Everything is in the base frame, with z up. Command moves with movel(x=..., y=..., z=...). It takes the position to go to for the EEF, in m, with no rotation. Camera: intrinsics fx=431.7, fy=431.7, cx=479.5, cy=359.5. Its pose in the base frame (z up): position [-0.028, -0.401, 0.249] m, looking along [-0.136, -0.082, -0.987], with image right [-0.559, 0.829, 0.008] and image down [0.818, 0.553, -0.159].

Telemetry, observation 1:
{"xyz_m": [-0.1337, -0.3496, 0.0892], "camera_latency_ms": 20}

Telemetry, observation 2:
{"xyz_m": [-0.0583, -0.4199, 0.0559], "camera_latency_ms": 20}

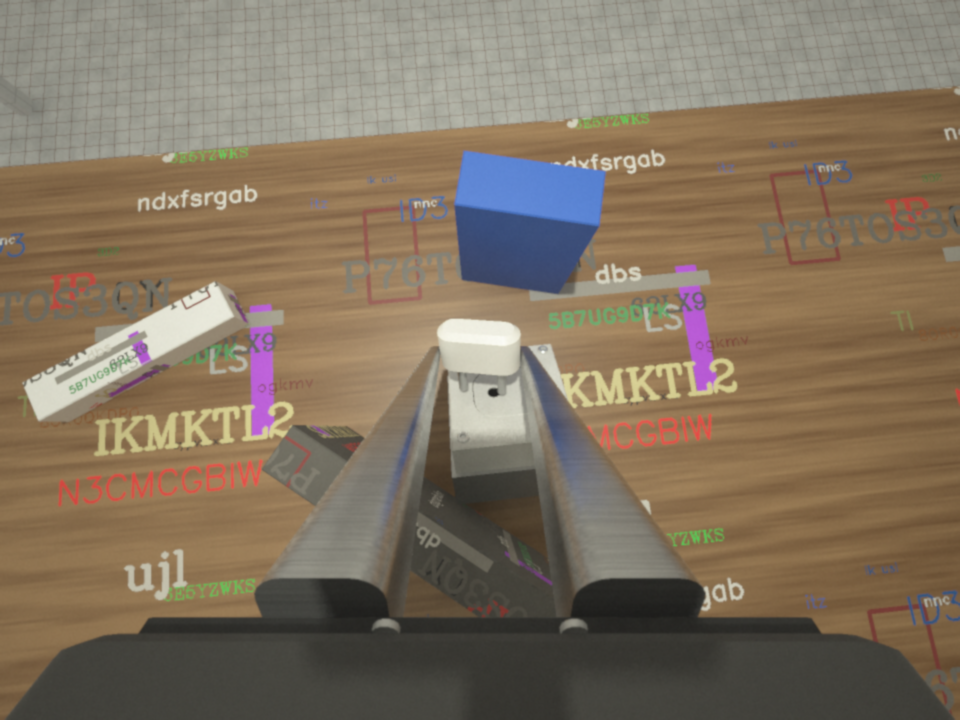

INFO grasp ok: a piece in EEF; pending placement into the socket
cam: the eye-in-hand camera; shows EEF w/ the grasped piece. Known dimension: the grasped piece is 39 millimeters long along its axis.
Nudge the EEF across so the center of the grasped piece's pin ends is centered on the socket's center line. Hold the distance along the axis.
movel(x=-0.0685, y=-0.4089, z=0.0553)

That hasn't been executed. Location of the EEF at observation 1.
[-0.1337, -0.3496, 0.0892]

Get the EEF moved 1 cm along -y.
movel(x=-0.0583, y=-0.4299, z=0.0559)
